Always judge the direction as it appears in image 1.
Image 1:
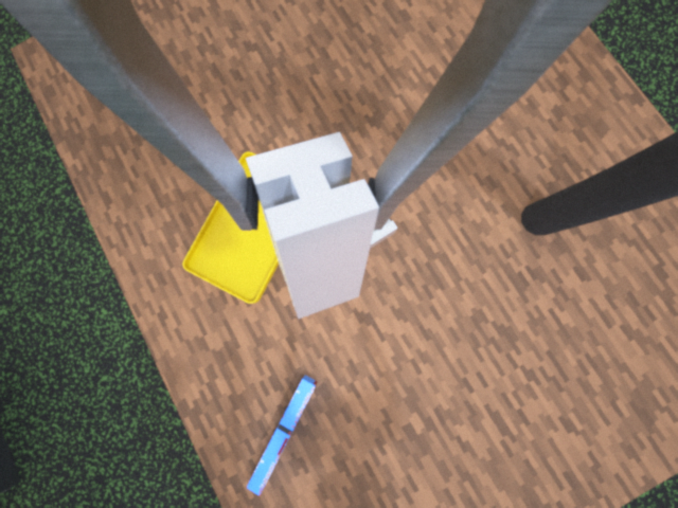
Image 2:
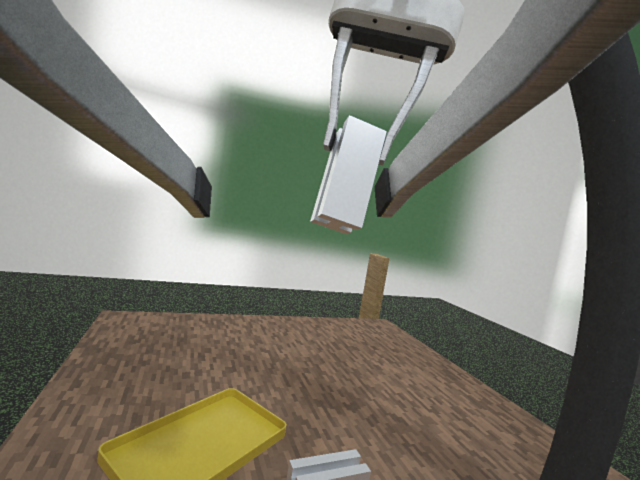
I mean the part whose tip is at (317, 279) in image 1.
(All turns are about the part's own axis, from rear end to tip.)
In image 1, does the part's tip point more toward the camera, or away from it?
away
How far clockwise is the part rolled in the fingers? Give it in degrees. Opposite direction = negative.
-19
